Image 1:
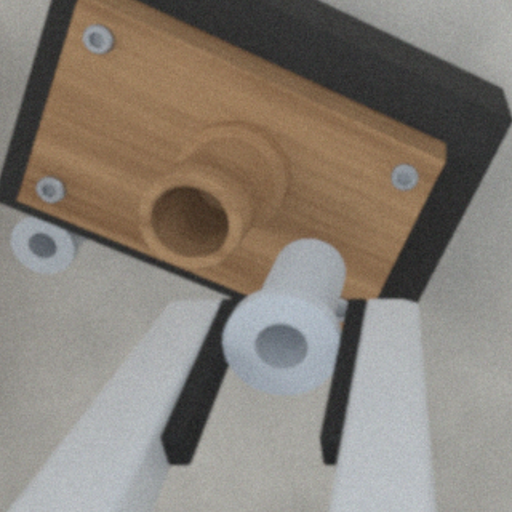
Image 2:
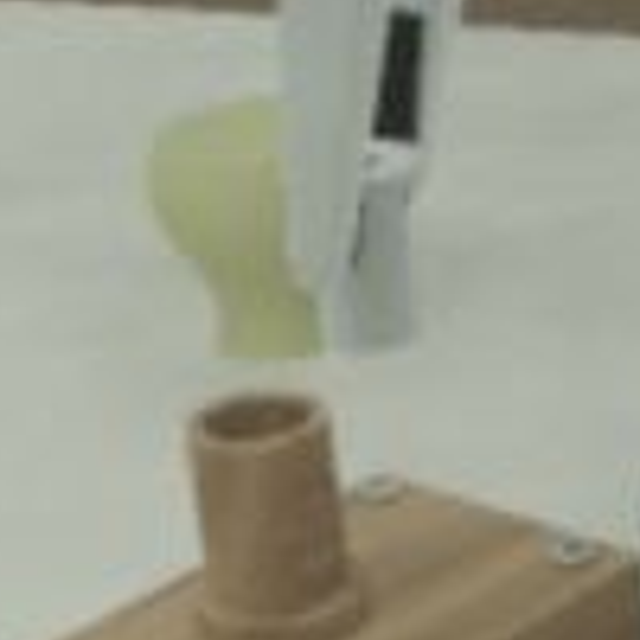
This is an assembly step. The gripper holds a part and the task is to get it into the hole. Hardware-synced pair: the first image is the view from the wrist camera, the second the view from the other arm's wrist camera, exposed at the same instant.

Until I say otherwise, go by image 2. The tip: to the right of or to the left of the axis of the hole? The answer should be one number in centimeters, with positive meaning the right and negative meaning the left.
1.3
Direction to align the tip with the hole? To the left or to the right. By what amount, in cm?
Left, 1.3 cm
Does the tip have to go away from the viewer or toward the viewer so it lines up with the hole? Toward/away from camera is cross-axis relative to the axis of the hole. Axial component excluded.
Toward
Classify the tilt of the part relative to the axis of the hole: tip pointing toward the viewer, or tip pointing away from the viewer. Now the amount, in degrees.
Toward, 1°
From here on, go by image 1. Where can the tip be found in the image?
(310, 270)
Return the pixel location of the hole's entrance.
(188, 223)
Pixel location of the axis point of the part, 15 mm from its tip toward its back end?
(289, 325)
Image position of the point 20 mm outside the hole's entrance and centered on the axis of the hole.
(127, 289)
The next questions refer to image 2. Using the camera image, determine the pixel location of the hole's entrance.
(256, 417)
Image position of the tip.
(370, 336)
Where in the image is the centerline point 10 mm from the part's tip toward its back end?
(362, 249)
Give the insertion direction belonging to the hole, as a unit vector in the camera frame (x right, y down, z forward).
[0.13, 0.89, 0.44]
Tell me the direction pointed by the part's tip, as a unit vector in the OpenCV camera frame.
[0.12, 0.90, 0.43]
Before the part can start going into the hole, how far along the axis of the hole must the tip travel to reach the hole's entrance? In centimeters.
0.2 cm
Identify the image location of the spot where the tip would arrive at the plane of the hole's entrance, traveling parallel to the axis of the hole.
(372, 351)
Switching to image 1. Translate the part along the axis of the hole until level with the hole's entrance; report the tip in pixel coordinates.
(312, 265)
